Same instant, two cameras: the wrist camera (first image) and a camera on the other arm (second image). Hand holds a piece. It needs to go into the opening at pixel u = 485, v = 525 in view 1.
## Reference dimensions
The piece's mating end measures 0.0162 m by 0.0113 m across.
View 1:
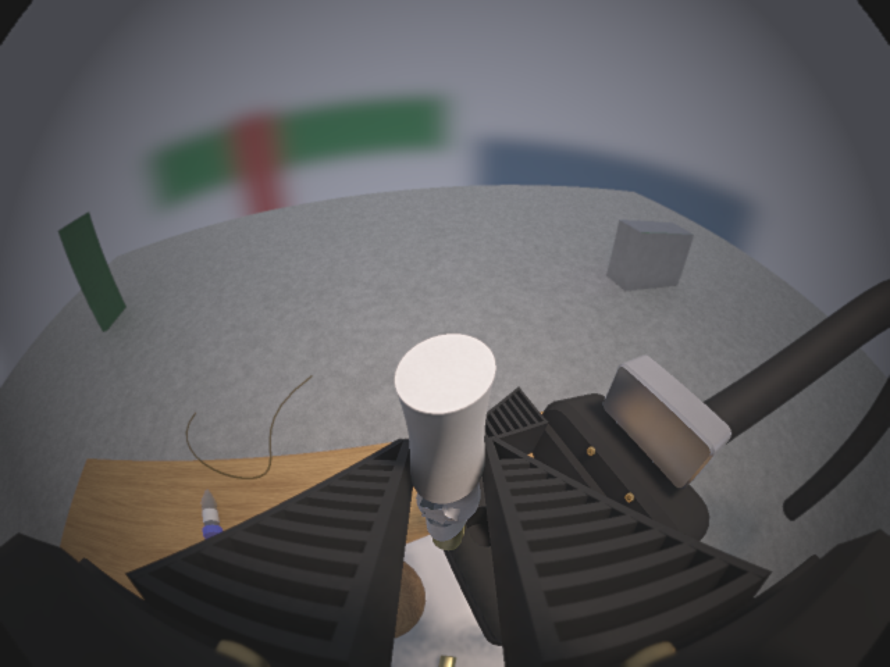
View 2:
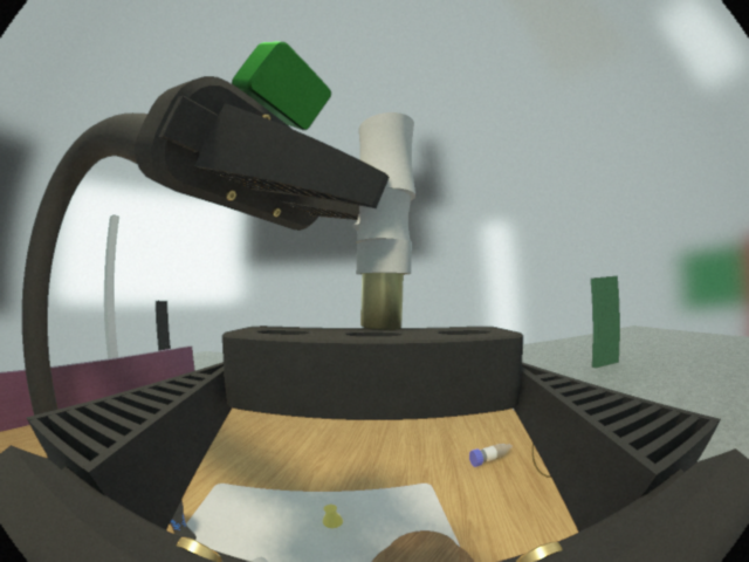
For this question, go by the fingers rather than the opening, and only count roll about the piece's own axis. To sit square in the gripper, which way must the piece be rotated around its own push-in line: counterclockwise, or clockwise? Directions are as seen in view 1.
It must be rotated counterclockwise, by 17 degrees.
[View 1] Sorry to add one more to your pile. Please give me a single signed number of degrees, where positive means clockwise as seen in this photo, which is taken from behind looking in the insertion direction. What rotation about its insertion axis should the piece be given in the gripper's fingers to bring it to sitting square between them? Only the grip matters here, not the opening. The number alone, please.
-17
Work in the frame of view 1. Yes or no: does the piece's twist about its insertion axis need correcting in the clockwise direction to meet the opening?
No
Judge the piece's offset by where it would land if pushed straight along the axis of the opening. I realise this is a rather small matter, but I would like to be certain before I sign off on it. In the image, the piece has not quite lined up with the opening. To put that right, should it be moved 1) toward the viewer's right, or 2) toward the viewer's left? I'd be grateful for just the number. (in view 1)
1
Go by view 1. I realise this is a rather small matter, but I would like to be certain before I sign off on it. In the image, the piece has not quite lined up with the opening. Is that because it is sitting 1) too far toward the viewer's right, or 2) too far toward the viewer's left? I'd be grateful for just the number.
2
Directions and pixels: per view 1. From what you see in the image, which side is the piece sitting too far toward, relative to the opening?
The left
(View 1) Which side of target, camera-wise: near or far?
Near.
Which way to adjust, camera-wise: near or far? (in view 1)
Far.
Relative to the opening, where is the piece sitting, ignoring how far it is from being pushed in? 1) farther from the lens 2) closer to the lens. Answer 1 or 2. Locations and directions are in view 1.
2
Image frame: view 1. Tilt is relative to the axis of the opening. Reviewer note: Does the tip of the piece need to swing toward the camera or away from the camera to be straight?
The tip needs to swing 2° away from the camera.
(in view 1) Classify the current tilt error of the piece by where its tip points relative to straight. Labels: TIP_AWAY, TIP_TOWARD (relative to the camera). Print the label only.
TIP_TOWARD
